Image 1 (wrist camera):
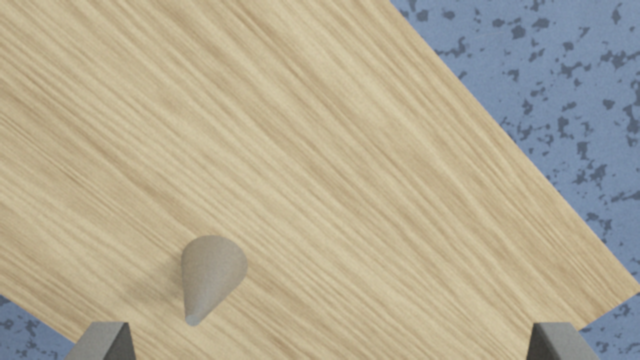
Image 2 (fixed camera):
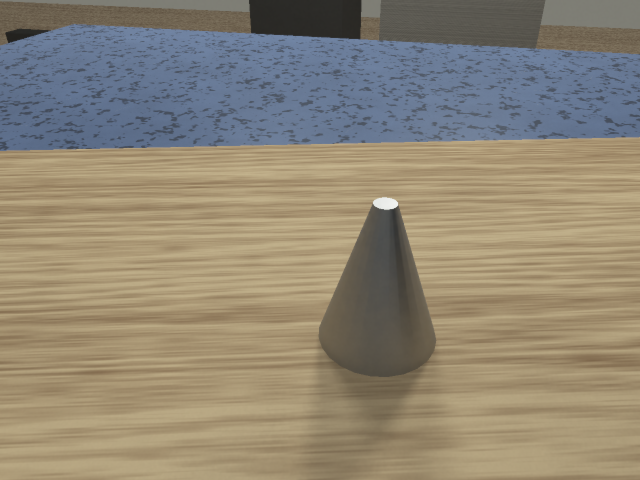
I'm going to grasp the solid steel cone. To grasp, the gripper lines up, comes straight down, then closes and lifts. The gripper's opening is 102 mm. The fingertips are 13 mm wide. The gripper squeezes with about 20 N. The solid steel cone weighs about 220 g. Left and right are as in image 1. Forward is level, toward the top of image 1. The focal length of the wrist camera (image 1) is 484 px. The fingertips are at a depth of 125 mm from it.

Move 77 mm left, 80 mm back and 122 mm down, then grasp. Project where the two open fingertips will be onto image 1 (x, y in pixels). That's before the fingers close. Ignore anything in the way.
(98, 298) and (280, 298)

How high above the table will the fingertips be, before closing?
32 mm

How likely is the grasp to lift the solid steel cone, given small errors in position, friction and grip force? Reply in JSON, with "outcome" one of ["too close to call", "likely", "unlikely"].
{"outcome": "likely"}

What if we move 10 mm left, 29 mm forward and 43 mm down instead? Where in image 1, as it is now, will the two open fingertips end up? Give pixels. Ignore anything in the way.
(138, 173) and (460, 171)

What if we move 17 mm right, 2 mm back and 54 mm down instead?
(236, 241) and (519, 241)
